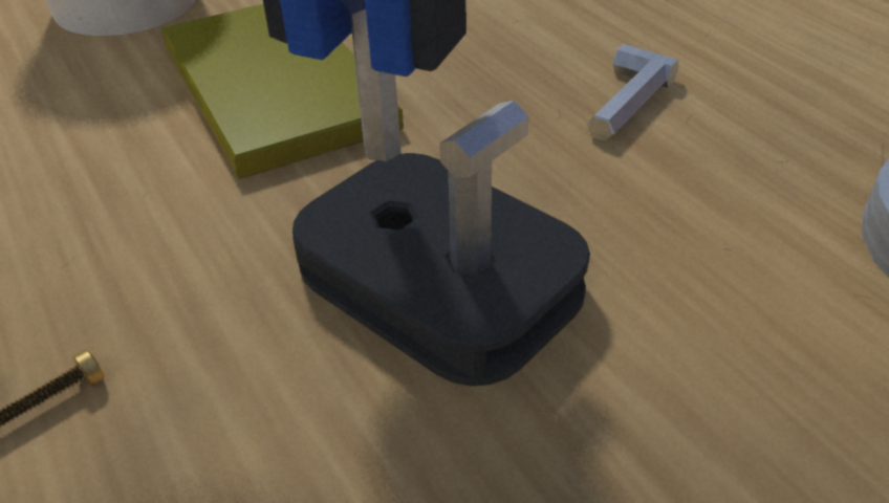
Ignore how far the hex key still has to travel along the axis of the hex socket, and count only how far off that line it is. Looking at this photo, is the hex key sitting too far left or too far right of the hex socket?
It's sitting too far left.

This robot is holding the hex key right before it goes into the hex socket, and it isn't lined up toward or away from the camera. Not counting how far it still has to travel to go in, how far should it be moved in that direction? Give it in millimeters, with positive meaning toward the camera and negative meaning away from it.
+4.6 mm

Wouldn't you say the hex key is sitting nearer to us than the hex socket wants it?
No

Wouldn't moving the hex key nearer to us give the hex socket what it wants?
Yes

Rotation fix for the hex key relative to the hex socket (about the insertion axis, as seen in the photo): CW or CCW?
CCW

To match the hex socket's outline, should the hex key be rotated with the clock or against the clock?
against

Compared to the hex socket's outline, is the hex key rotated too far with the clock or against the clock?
with
